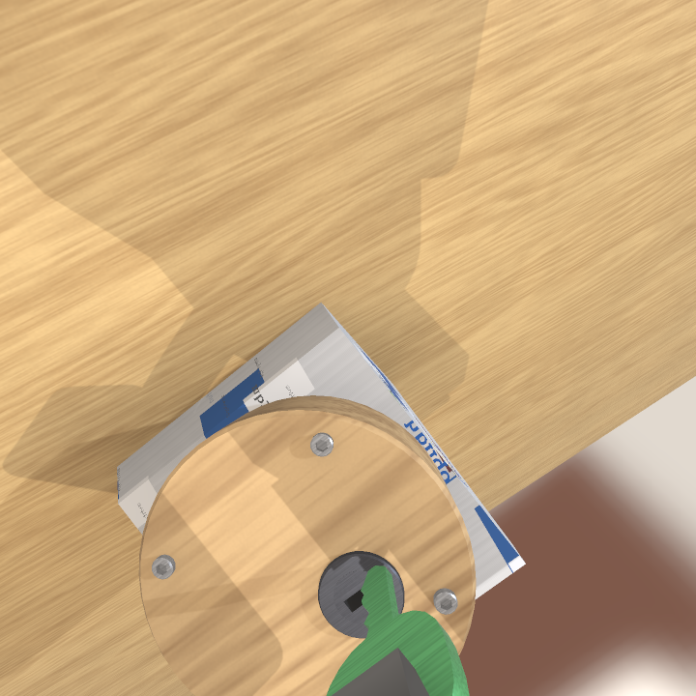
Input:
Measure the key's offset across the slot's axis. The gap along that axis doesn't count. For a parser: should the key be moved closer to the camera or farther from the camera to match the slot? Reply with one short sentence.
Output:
It should be moved farther from the camera.
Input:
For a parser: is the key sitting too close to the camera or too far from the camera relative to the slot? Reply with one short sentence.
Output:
It is too close to the camera.
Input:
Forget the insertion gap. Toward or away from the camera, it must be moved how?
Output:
Away from the camera
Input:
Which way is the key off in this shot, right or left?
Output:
It's off to the right.
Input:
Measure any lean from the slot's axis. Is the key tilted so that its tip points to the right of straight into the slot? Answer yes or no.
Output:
no
